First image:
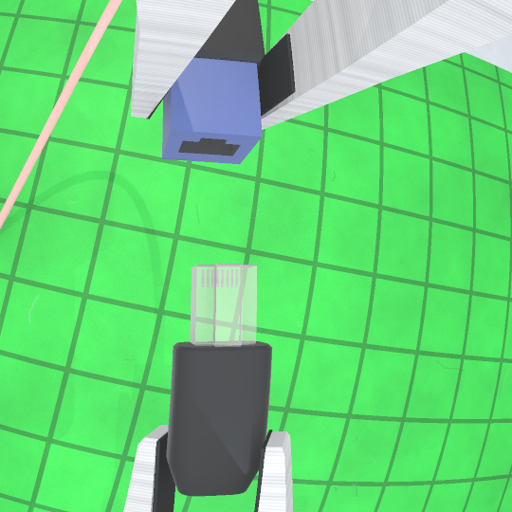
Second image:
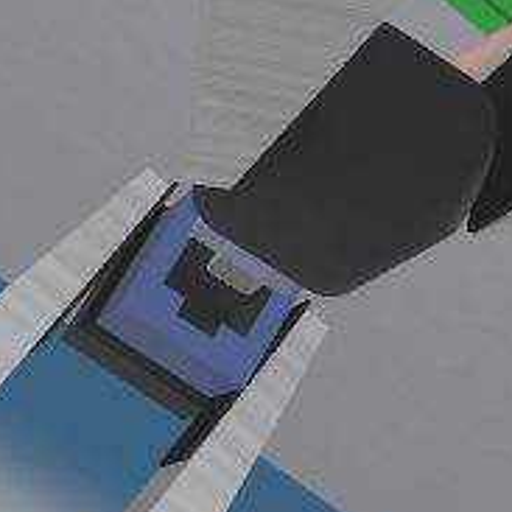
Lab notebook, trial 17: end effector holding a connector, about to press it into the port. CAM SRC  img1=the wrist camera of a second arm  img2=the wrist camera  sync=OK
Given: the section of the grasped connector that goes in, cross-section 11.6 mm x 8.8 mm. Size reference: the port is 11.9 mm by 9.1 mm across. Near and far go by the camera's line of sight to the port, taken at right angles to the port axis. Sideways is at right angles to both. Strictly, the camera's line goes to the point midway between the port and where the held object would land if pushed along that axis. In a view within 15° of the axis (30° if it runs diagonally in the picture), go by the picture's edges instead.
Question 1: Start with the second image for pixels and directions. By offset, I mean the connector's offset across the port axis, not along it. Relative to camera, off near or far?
Near

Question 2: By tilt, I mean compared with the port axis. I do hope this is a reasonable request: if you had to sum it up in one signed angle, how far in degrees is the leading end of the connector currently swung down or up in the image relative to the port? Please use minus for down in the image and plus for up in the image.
-3°

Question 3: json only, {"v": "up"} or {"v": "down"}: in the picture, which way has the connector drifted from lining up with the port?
{"v": "up"}

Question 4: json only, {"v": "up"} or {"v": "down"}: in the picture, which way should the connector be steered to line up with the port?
{"v": "down"}

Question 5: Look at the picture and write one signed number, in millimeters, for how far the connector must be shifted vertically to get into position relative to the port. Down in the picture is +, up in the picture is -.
+2.8 mm
